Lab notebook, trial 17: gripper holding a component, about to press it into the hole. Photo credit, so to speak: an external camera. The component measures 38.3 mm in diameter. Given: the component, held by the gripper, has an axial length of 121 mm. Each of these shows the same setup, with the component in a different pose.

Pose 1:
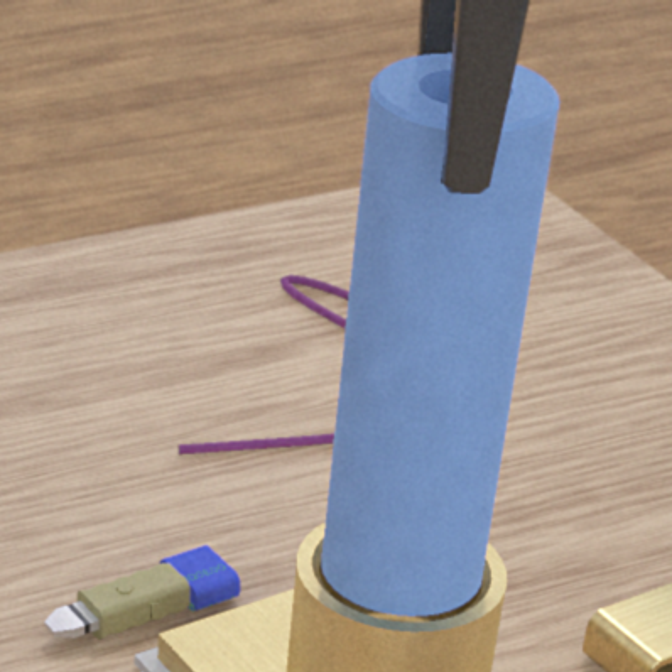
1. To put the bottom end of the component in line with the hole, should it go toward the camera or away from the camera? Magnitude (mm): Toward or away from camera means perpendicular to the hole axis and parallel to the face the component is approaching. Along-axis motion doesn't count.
0.0 mm
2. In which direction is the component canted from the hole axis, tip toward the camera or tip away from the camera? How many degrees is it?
0°
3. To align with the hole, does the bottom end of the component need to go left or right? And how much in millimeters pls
0.0 mm
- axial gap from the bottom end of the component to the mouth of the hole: 0.2 mm

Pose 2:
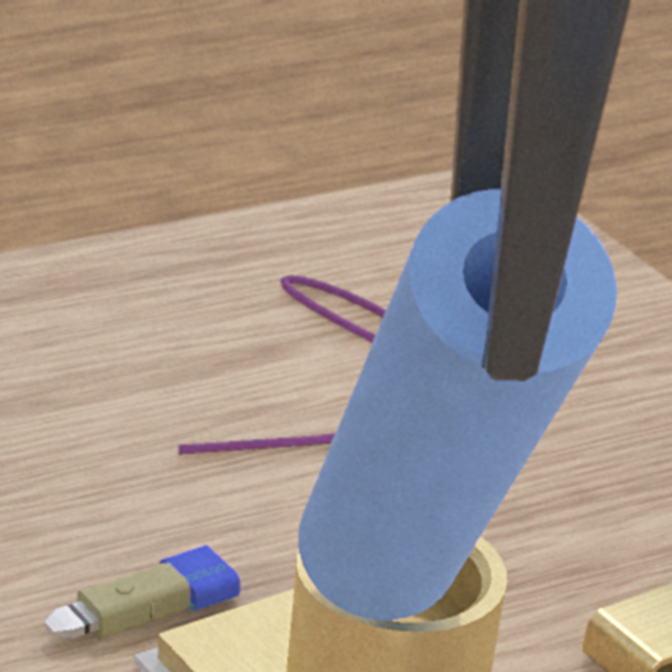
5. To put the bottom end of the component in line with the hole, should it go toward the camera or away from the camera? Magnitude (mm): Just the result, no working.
5.8 mm away
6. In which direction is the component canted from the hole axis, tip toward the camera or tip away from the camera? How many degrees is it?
30° away
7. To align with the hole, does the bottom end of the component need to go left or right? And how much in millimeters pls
6.0 mm right
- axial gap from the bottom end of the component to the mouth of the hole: 10.0 mm

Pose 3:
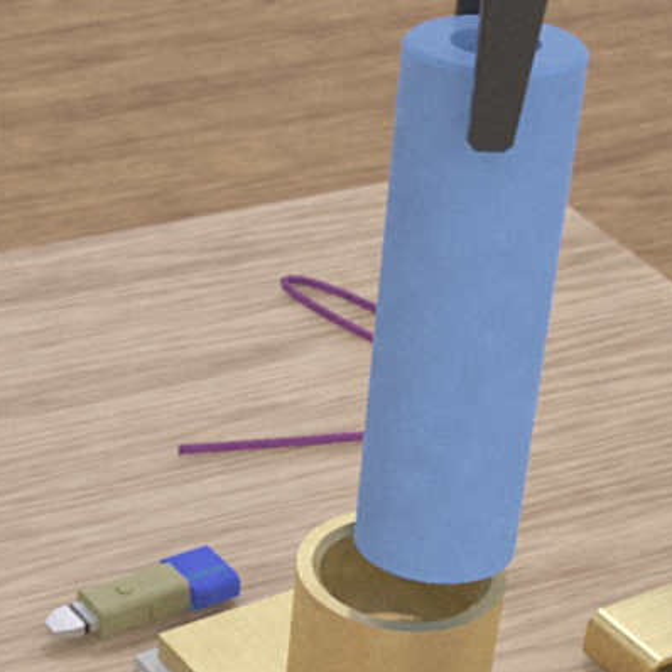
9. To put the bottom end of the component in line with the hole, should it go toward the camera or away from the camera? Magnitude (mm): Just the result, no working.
5.3 mm toward
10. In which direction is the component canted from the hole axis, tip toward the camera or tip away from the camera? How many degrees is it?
4° toward
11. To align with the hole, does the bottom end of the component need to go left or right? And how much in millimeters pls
6.8 mm left
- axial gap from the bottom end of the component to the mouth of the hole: 5.4 mm

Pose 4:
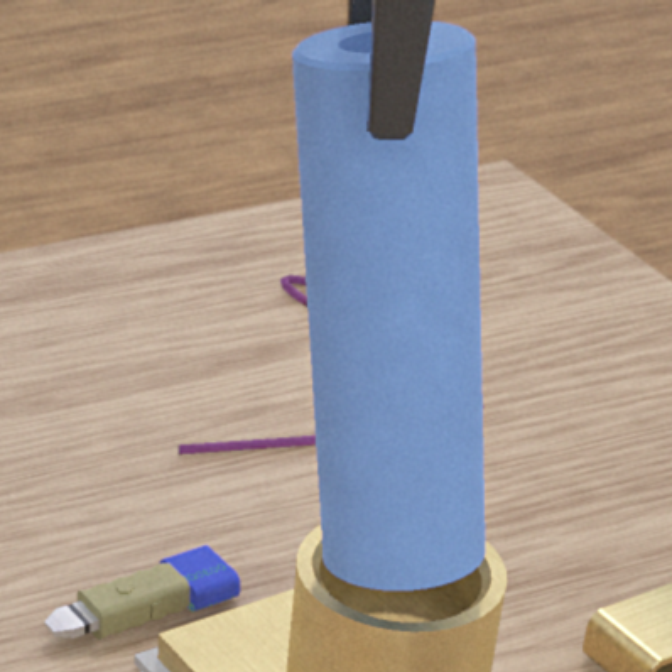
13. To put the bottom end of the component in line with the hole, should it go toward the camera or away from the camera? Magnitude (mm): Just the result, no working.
0.0 mm
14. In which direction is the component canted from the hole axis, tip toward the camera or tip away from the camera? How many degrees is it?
8° toward
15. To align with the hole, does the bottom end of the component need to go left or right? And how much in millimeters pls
0.1 mm left
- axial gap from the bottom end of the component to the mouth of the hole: 4.6 mm

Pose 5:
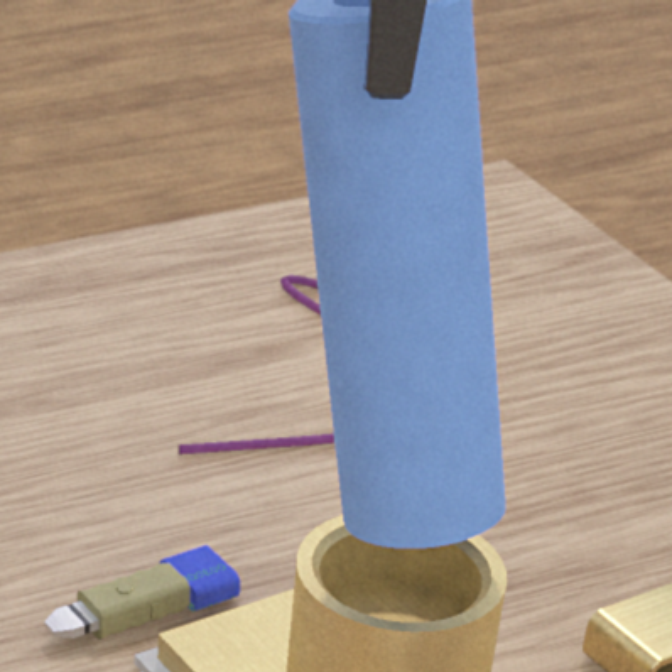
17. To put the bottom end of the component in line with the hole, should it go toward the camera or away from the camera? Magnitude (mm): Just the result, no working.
5.6 mm toward
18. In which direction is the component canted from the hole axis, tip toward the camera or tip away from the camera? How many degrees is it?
8° toward
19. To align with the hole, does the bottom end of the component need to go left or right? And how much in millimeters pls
3.5 mm left
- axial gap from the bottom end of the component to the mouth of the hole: 12.9 mm
